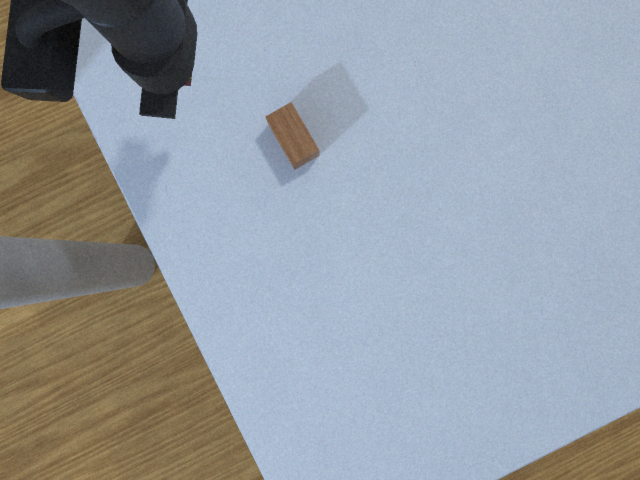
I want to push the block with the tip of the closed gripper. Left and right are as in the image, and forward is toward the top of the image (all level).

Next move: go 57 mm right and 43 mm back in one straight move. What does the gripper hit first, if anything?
Nothing
